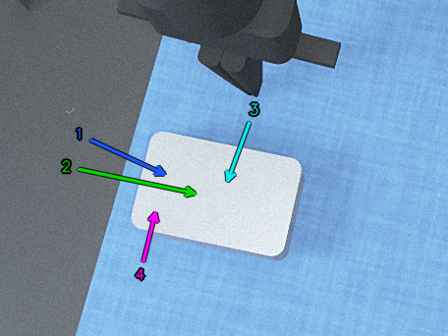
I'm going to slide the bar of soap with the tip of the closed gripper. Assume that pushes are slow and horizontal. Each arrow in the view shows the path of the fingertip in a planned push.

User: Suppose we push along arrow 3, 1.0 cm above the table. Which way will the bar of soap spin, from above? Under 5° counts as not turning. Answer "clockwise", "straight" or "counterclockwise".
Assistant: straight
